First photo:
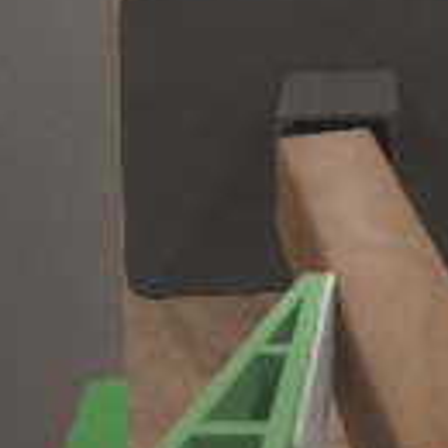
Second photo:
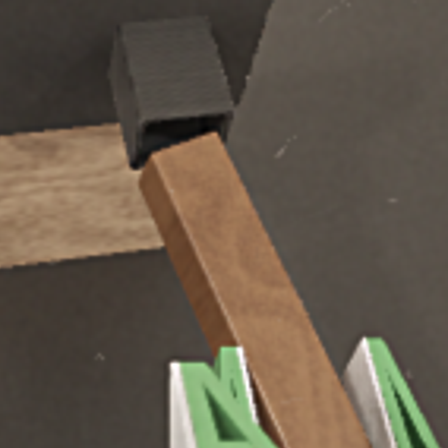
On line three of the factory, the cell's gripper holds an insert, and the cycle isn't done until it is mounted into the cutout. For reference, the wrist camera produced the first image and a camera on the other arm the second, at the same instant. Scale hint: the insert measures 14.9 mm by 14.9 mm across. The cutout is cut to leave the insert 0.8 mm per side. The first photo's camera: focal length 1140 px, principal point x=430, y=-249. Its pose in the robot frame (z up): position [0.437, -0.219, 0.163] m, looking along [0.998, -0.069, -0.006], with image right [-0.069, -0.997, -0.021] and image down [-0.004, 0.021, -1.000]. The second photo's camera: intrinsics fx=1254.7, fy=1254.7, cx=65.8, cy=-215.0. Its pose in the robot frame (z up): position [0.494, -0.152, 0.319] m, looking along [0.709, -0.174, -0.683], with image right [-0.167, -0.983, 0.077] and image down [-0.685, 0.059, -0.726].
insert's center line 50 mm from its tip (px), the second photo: x=296, y=413
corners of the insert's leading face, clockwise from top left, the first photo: x=277, y=138, x=371, y=128, x=368, y=216, x=276, y=228
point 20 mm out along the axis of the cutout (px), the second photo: x=206, y=233
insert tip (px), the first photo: x=324, y=177
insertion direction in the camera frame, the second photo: [-0.17, -0.68, 0.71]
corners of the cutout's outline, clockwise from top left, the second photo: x=147, y=123, x=227, y=114, x=214, y=157, x=137, y=166
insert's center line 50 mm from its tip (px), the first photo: x=415, y=389
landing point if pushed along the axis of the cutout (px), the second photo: x=171, y=139
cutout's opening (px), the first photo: x=338, y=173
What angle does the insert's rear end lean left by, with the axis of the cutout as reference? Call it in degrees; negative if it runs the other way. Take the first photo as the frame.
-14
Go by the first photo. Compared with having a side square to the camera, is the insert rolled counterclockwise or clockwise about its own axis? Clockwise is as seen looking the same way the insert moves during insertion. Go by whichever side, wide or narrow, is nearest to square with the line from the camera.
clockwise
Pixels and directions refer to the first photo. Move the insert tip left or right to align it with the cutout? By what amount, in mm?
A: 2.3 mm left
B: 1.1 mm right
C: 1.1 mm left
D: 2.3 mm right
D
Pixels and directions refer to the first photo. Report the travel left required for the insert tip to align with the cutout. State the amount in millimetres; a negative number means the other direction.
-2.3
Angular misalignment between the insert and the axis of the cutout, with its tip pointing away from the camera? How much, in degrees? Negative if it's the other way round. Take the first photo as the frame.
-7
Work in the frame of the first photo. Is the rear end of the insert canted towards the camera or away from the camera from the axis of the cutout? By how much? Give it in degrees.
away, 7°
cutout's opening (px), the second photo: x=181, y=141
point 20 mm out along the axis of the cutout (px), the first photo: x=337, y=225
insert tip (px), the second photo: x=176, y=158
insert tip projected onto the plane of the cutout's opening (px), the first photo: x=324, y=168
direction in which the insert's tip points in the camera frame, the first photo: [-0.30, -0.14, 0.94]
